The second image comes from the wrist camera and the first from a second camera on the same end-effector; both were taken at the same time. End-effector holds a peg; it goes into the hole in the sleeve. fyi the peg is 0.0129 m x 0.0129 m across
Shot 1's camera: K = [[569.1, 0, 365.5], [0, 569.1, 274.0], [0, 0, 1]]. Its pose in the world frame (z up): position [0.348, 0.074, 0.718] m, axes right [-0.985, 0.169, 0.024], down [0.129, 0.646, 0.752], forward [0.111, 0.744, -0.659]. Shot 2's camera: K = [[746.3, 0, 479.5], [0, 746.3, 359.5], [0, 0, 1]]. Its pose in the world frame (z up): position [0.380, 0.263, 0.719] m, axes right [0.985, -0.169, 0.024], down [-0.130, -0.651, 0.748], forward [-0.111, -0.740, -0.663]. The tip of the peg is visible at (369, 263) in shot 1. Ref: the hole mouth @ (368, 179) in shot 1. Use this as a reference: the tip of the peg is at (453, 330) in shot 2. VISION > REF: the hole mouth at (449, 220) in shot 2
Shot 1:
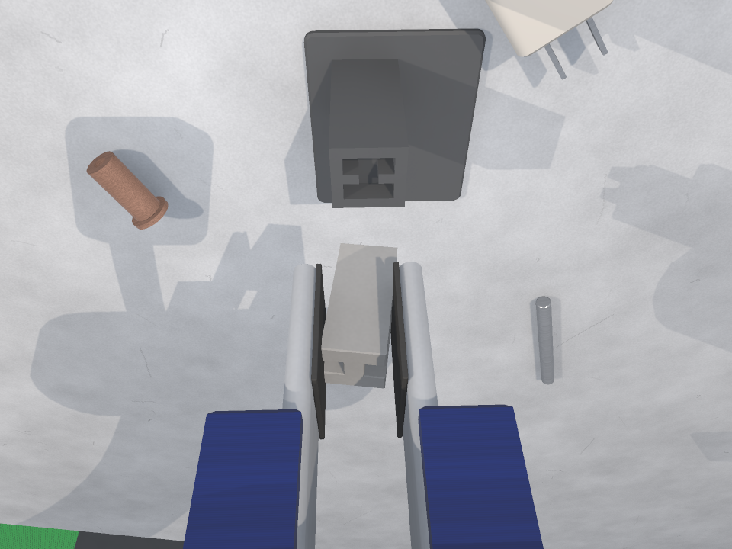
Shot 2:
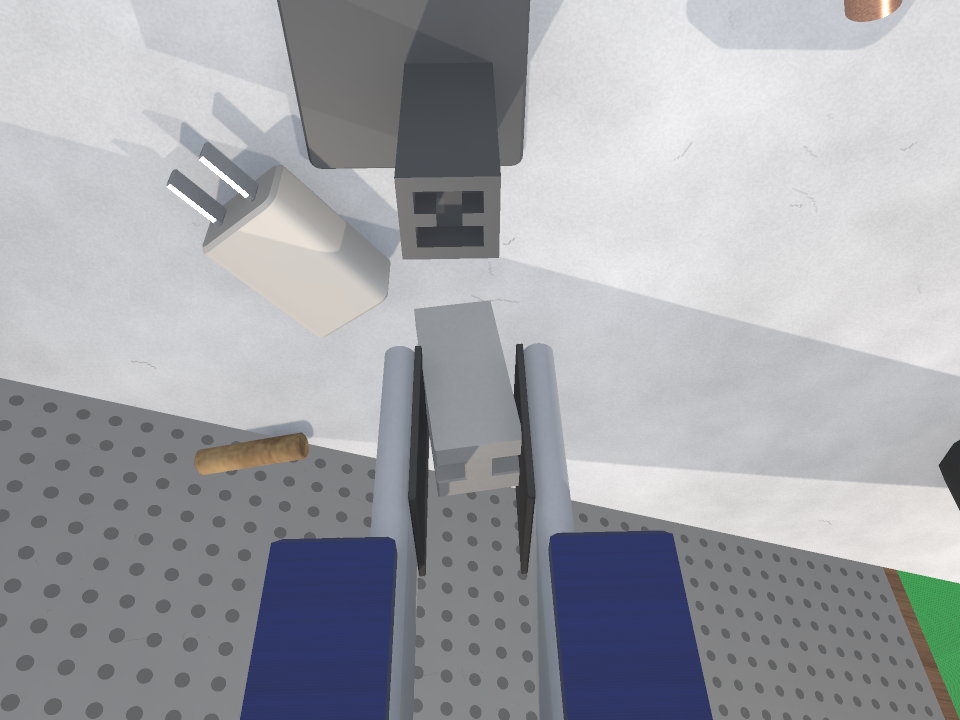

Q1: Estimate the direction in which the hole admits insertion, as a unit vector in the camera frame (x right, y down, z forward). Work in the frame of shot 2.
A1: [-0.02, -0.75, 0.66]
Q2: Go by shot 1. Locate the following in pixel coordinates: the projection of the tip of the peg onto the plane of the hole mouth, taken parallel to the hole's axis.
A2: (365, 179)
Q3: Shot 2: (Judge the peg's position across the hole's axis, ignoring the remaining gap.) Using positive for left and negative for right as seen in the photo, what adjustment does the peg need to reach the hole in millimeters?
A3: +0.8 mm
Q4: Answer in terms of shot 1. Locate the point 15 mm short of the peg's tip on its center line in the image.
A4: (361, 314)
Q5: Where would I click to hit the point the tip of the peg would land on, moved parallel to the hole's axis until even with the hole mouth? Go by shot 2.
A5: (453, 219)
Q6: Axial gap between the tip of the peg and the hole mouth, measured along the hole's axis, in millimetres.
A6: 30.8 mm
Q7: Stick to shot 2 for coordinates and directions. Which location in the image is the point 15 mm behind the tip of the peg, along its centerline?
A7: (465, 396)
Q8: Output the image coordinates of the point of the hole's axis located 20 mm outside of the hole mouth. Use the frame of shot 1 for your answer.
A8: (370, 231)
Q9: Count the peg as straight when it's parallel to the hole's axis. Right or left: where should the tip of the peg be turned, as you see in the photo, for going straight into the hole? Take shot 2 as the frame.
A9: right
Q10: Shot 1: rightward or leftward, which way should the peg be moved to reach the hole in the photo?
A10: rightward
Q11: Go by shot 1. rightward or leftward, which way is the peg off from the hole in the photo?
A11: leftward
